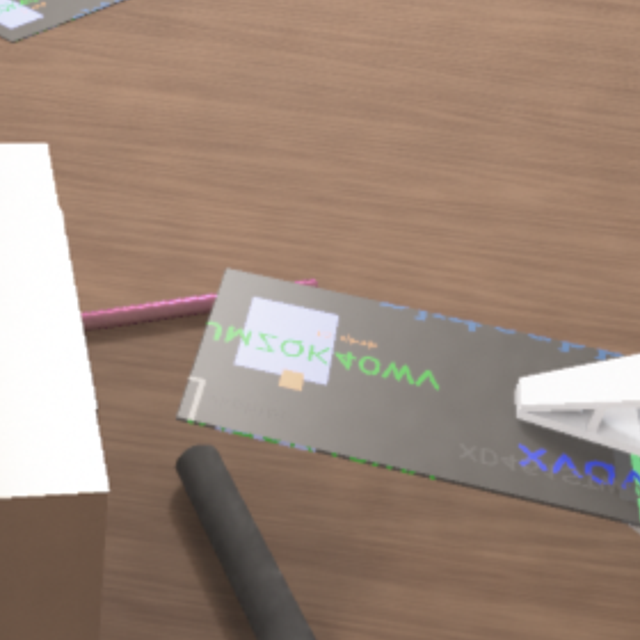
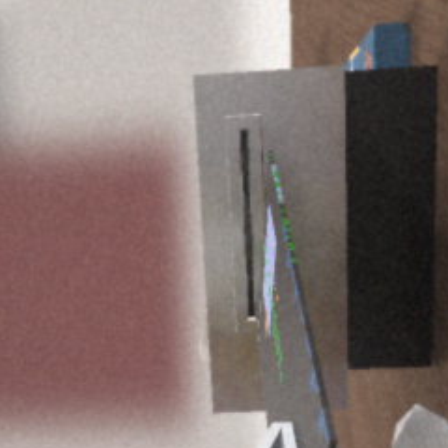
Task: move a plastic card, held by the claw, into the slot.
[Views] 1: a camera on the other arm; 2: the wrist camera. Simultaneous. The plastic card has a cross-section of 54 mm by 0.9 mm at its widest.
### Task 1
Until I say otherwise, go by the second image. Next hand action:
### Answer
Swing the plastic card's rear end 3° left and 22° toward the top of the picture, pivoting on its tip. Turn it 4° counterclockwise, as seen from its rear end. Shift the plastic card 3.9 mm left and 2.7 mm toward the top of the picture. Then push it straight in.
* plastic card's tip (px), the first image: (202, 337)
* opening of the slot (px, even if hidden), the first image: (77, 318)
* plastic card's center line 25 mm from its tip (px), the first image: (326, 364)
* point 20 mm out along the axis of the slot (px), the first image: (178, 314)
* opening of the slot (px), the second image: (247, 227)
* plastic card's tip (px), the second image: (264, 251)
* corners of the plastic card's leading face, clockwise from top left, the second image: (267, 156), (271, 156), (260, 330), (257, 330)
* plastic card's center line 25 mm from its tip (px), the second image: (272, 310)
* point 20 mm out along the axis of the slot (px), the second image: (248, 237)
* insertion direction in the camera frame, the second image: [0.06, -0.22, 0.97]
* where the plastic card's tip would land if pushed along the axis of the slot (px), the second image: (261, 236)
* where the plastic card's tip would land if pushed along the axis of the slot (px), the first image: (78, 343)
